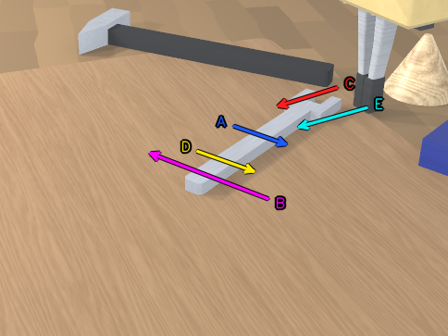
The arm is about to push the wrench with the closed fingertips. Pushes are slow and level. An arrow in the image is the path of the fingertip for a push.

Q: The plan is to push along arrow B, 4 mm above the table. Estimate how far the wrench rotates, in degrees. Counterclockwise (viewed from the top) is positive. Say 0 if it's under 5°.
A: -31
